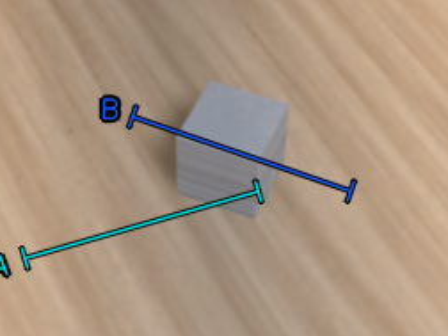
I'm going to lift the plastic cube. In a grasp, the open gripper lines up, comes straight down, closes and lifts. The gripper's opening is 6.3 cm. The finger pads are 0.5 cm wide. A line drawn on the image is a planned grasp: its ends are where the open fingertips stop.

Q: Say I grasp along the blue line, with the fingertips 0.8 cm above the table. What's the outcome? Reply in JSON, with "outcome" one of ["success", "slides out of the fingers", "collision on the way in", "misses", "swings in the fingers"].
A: {"outcome": "success"}
